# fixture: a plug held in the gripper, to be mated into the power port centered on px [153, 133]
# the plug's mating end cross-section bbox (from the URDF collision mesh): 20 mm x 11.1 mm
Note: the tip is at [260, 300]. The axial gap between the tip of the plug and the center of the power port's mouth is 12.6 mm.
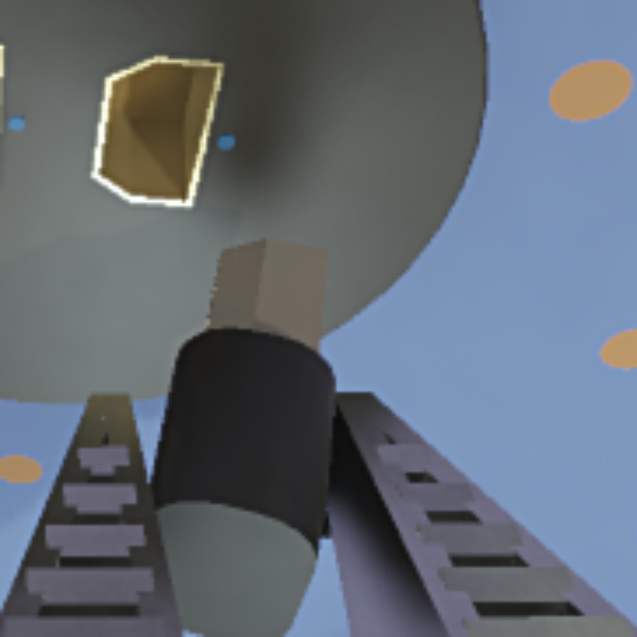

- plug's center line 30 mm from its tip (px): [229, 511]
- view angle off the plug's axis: 45 degrees
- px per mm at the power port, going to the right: 8.6
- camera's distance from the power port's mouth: 13.2 cm
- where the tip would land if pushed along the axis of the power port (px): [252, 228]
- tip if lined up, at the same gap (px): [154, 204]
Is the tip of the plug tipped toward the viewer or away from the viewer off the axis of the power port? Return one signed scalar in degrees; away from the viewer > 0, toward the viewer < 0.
3
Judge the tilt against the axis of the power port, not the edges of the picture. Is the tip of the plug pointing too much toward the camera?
No
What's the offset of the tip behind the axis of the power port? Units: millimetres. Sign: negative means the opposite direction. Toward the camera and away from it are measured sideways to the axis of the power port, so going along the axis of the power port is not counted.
16
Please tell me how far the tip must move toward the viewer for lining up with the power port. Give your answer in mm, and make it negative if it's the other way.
16
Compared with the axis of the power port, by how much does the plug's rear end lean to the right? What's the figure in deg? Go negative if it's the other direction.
-10
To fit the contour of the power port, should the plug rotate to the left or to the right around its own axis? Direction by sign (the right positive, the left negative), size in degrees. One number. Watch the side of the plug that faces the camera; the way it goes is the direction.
2
